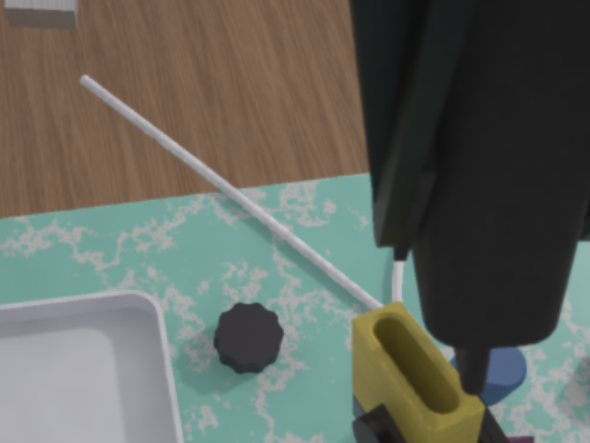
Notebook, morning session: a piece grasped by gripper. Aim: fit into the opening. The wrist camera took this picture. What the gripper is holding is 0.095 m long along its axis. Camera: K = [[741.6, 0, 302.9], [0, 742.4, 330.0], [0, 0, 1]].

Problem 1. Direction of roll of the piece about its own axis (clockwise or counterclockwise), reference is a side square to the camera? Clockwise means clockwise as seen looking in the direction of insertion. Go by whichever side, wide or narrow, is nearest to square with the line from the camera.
Counterclockwise

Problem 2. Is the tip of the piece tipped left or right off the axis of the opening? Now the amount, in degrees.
2.1° right

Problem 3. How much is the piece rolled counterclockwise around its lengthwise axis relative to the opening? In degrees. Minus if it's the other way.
-24.8

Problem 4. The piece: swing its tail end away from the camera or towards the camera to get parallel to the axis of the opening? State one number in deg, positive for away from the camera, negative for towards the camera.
-0.1

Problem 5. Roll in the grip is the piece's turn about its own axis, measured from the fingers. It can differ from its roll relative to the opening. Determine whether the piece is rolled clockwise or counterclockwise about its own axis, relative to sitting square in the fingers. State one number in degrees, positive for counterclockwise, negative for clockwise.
0.0

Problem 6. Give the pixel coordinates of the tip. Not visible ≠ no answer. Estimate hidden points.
[464, 347]

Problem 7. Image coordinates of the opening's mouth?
[414, 360]

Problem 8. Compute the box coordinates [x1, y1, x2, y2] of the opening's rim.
[372, 314, 460, 412]

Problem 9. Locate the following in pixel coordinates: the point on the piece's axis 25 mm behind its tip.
[472, 270]

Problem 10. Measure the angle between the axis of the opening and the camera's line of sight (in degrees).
38.7

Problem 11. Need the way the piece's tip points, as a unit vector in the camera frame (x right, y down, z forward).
[0.09, 0.66, 0.75]

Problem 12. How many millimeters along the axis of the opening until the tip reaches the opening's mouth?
6 mm

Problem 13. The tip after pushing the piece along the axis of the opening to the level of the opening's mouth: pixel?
[461, 361]

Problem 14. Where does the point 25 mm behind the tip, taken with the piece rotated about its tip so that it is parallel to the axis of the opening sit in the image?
[477, 271]

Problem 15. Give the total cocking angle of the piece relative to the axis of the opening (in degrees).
2.1
